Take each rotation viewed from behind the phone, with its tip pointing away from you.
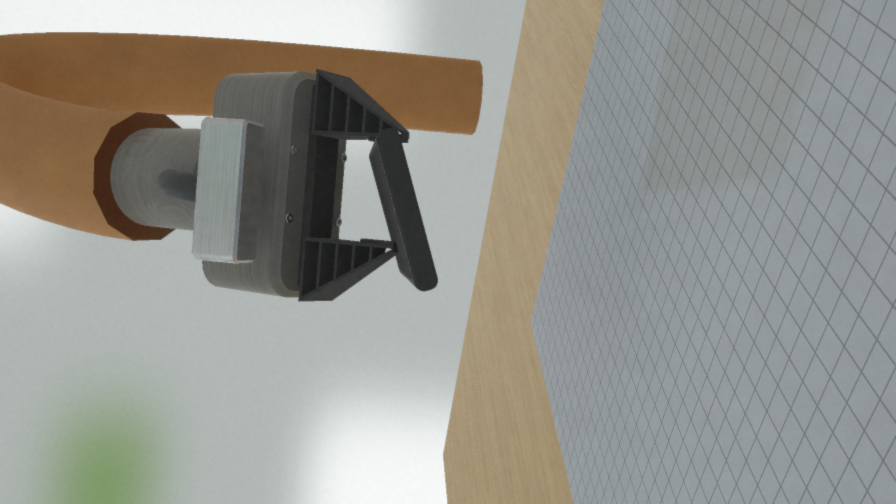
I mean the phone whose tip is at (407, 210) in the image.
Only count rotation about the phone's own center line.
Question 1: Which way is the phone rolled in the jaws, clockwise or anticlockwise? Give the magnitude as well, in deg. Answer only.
20 degrees clockwise
